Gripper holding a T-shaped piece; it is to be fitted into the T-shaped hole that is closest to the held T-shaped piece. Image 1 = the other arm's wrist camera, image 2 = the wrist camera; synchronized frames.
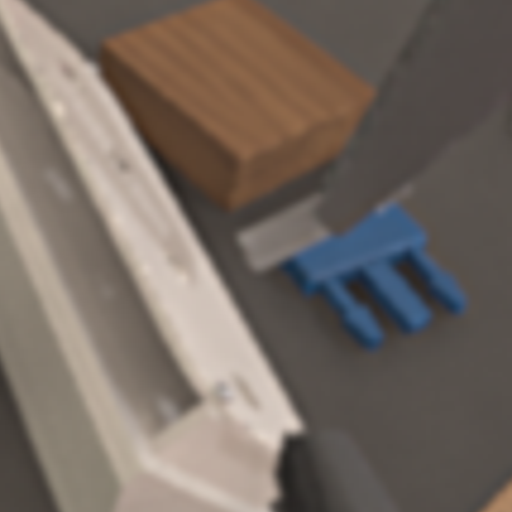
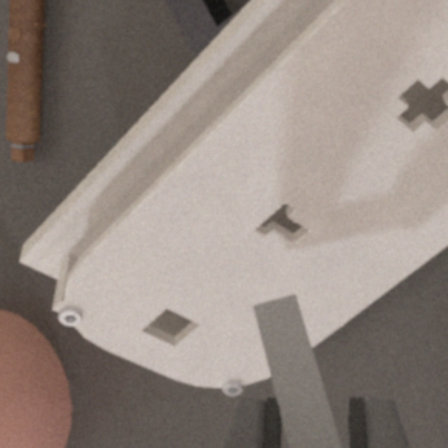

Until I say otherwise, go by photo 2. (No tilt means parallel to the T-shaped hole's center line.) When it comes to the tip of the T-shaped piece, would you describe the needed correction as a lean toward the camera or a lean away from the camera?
Away

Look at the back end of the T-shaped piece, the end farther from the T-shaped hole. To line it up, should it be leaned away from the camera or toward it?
Toward it

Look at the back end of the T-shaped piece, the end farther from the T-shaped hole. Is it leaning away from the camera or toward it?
Away

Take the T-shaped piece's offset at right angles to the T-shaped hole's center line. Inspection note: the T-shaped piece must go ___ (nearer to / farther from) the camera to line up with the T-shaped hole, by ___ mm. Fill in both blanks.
Nearer to, 6 mm

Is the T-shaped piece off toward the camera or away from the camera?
away from the camera

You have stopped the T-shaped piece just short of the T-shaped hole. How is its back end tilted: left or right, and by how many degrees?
Right, 8°

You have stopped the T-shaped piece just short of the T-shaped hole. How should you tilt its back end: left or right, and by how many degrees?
Left, 8°

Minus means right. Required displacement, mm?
-3 mm

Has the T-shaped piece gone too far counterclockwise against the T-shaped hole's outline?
No

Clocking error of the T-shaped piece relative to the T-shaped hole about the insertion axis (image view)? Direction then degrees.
CW 40 deg
